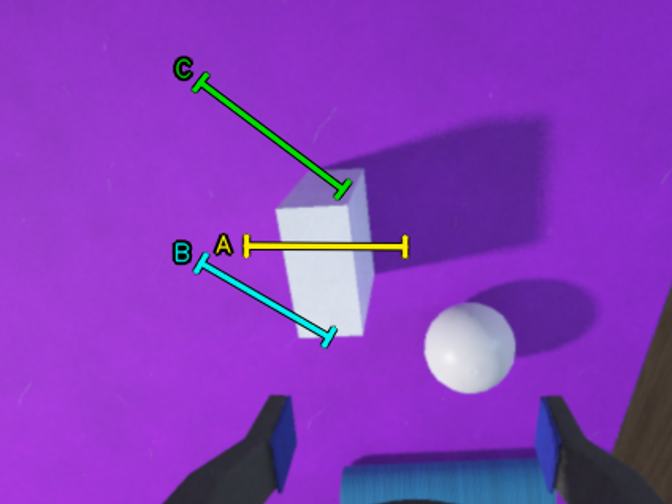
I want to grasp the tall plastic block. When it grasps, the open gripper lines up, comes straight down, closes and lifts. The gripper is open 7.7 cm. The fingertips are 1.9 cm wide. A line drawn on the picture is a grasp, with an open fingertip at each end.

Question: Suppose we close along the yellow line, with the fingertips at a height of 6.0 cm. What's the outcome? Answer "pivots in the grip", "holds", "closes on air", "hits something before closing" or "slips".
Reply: holds
